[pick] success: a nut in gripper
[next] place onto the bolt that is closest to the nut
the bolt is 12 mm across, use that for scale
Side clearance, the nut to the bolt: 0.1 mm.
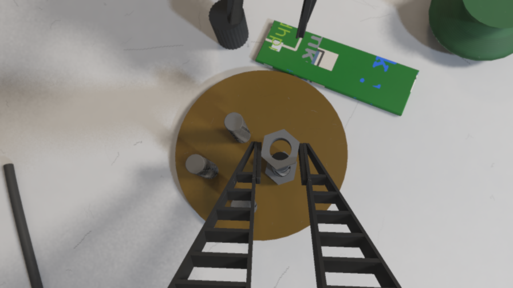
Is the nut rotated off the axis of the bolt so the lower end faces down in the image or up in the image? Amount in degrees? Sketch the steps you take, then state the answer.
Lower end at (280, 150)
10 mm back along its center line: (280, 149)
If it were straight, that would be at (280, 147)
The difference has a component of 1.5 px down in the image
At about 1.82 px/mm, that's 1.5 / 1.82 = 0.8 mm
Its top leans asin(0.8 / 10) = 5° that way, so its lower end points up in the image
=> 5° up
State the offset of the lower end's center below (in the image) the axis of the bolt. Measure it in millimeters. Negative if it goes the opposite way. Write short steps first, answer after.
Lower end at (280, 150), bolt at (280, 161)
Gap along the axis ≈ 1.0 mm
Pushed straight on, it lands at (280, 151)
Its miss has a component of 10.6 px up in the image
Scale that way ≈ 1.72 px/mm
Offset = 10.6 / 1.72 = 6.2 mm
=> -6.2
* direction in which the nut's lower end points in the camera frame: [0.10, 0.11, 0.99]
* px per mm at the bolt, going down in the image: 1.7
